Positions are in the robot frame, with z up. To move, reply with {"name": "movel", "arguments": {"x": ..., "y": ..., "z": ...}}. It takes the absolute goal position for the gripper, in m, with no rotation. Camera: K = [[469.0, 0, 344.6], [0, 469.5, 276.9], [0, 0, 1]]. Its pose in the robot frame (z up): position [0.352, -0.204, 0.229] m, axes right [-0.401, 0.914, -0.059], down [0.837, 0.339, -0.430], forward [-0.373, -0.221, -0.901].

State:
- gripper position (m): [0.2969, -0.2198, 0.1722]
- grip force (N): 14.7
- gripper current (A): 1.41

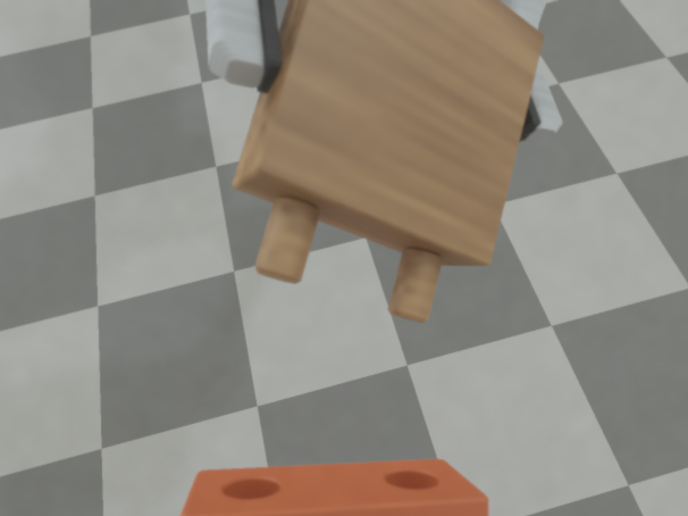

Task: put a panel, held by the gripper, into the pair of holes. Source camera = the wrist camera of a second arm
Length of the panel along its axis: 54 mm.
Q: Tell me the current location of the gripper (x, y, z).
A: [0.2969, -0.2198, 0.1722]

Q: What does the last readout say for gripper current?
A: 1.41 A
